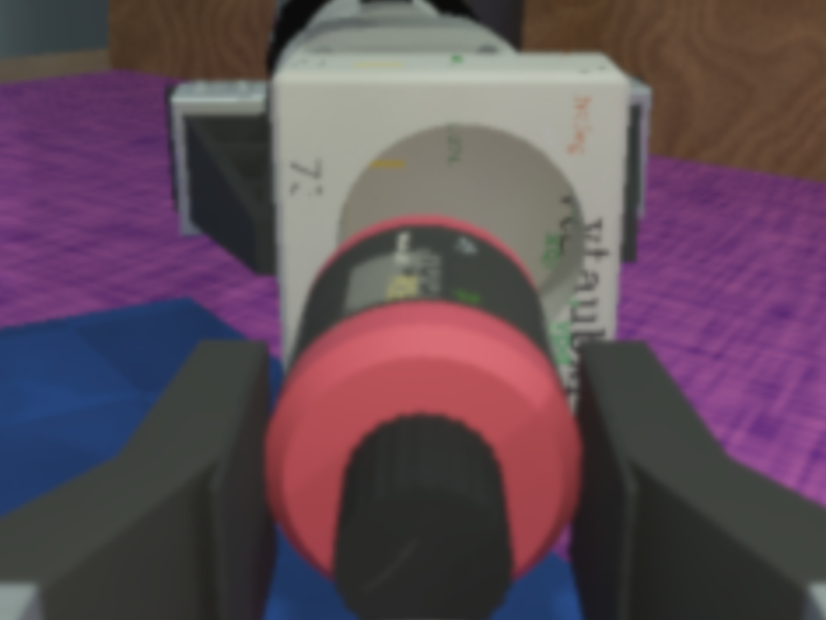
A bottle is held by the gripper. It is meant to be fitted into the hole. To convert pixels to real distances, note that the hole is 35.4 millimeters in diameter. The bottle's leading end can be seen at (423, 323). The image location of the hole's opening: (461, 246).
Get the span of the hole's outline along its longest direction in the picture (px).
250 px
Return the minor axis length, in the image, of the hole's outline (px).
236 px
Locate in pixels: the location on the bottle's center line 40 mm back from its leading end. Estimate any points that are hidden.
(423, 509)
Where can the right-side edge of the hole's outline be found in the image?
(586, 240)
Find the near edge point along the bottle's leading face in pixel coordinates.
(417, 226)
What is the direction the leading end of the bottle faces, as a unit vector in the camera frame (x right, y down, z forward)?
[0.00, -0.31, 0.95]
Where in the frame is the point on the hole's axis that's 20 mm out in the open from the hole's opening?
(466, 298)
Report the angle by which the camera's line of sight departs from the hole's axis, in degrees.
19°
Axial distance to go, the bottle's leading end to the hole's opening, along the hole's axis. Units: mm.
25.5 mm
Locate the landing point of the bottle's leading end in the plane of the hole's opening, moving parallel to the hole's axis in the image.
(423, 254)
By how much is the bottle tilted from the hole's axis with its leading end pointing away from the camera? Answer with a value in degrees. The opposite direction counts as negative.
0
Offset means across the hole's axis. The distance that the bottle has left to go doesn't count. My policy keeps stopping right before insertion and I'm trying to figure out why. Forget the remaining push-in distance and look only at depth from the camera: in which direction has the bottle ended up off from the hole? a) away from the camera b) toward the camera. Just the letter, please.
a
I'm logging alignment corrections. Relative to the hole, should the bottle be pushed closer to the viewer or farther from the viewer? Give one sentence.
It should be pushed closer to the viewer.
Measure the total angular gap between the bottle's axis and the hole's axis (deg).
0°
